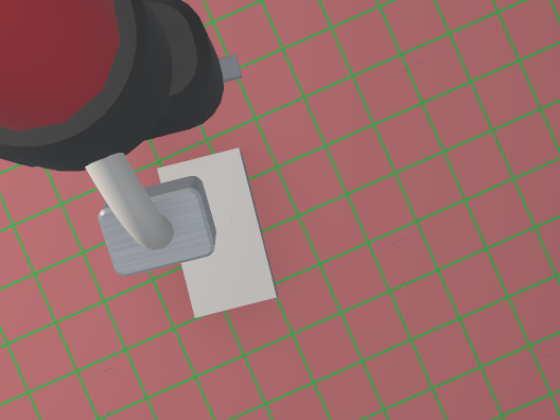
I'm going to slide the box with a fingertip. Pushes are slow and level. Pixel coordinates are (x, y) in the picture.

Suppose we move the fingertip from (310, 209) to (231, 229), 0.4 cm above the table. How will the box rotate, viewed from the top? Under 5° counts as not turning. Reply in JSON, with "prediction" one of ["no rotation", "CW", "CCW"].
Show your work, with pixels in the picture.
In the picture, it goes mostly left.
The center of mass is at (219, 233).
The push's line passes through the center of mass.
Pushing left, through the center of mass, slides it with almost no turn.
Answer: {"prediction": "no rotation"}
